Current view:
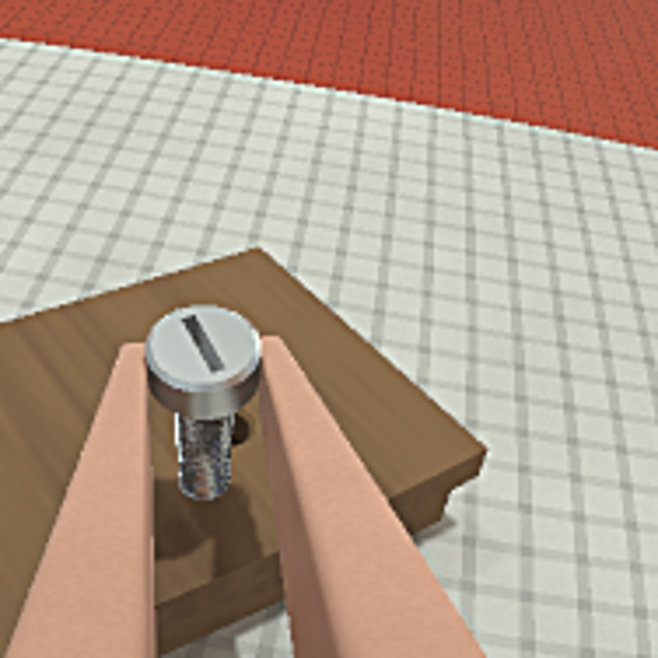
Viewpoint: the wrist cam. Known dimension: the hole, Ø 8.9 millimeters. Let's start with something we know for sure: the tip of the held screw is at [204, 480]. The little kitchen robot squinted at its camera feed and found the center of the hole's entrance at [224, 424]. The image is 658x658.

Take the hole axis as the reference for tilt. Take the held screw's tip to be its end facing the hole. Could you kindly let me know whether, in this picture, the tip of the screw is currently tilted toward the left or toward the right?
The tip is tilted toward the right.

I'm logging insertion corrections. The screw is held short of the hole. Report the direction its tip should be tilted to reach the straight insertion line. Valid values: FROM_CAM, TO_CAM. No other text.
TO_CAM

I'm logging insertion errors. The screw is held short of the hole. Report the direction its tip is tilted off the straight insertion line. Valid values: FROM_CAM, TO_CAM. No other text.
FROM_CAM

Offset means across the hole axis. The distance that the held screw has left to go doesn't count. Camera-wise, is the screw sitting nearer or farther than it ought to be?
nearer

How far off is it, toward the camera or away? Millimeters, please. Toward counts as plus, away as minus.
+14.0 mm
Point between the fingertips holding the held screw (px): [201, 360]
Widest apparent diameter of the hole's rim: 54 px
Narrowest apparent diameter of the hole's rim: 37 px
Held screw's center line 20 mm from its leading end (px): [203, 398]
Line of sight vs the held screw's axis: 35 degrees
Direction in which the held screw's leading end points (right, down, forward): [0.05, 0.74, 0.67]

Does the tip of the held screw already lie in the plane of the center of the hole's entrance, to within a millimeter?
Yes
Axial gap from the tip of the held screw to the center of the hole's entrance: 0.0008 m
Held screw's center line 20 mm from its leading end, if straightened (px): [218, 381]
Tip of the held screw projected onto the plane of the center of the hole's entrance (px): [204, 484]
